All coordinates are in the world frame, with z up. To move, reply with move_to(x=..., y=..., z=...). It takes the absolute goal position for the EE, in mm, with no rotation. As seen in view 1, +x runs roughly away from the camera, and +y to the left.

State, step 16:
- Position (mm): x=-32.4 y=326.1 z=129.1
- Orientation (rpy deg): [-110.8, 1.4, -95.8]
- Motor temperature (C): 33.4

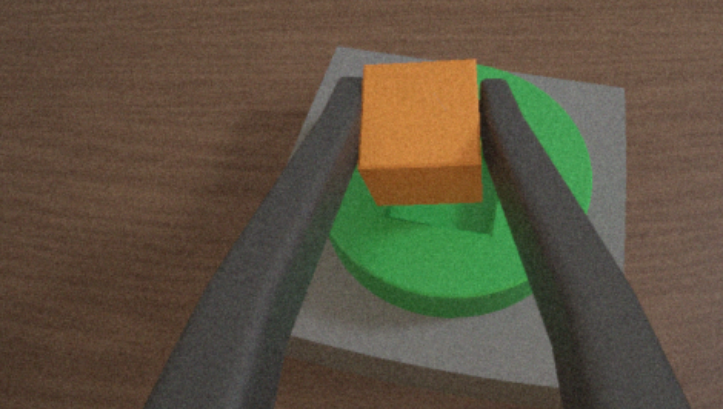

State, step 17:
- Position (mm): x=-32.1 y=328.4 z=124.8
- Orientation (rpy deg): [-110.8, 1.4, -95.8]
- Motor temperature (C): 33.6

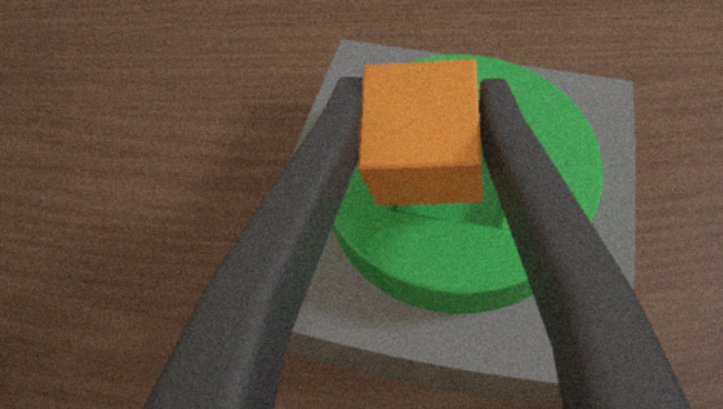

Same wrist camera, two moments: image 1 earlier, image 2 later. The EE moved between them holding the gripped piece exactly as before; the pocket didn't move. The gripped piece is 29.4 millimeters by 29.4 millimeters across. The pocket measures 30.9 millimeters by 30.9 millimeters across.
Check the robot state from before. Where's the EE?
x=-32.1 y=328.4 z=124.8
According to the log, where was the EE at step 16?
x=-32.4 y=326.1 z=129.1
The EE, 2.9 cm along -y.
move_to(x=-32.1, y=299.4, z=124.8)
